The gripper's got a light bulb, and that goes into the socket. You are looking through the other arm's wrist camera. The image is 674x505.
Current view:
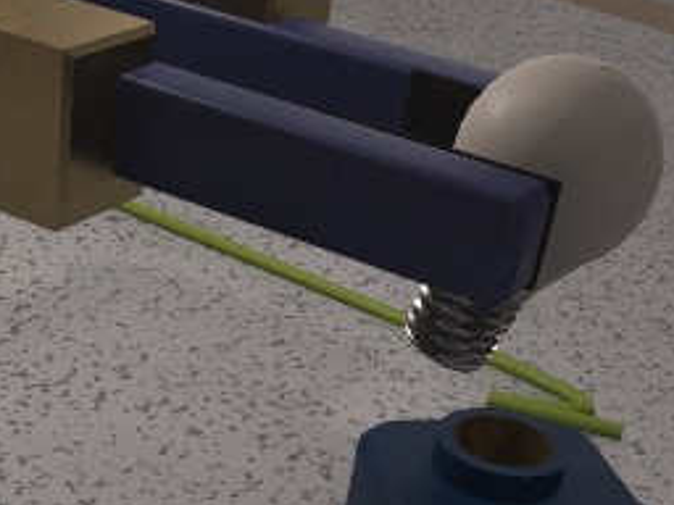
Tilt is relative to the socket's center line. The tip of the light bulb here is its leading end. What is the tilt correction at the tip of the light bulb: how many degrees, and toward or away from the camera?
6° toward the camera

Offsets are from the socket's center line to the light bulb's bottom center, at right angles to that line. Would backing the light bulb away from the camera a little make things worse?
Yes

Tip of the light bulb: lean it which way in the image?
Right

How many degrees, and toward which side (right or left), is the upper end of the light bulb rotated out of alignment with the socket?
17° to the right

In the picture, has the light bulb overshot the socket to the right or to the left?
It has overshot to the left.
